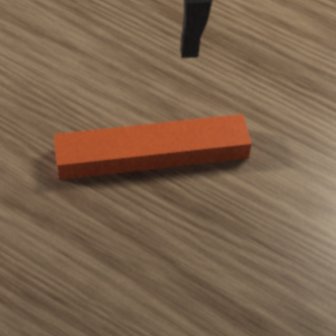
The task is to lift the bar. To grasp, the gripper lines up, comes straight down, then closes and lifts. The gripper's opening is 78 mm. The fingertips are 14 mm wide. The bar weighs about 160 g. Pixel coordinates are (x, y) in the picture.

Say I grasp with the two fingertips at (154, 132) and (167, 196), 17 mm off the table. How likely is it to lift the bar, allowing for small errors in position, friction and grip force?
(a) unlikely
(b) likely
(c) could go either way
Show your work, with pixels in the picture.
Way in: a finger hits the bar at (148, 128).
Answer: a
